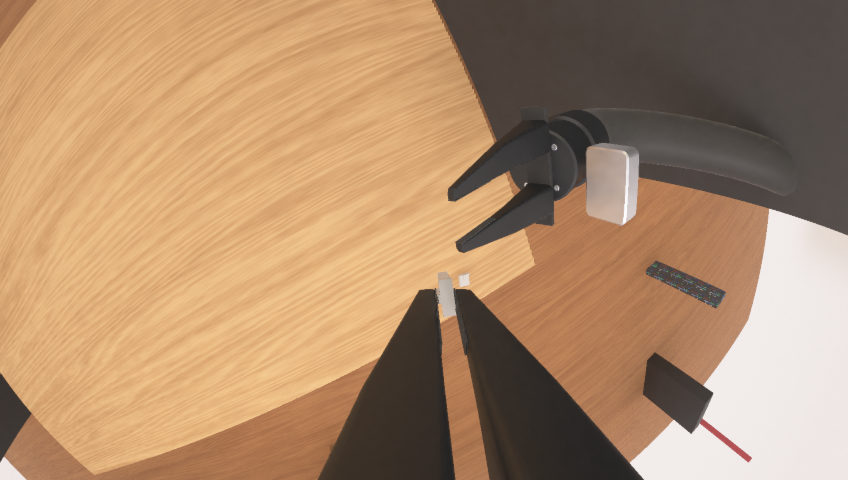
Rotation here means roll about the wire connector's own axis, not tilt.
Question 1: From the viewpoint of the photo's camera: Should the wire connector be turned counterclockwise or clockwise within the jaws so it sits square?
clockwise
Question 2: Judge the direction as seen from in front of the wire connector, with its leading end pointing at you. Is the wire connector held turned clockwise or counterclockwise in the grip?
clockwise
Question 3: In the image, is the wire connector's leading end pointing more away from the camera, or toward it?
away
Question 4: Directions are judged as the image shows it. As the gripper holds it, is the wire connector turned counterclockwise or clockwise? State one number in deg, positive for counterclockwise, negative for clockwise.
9
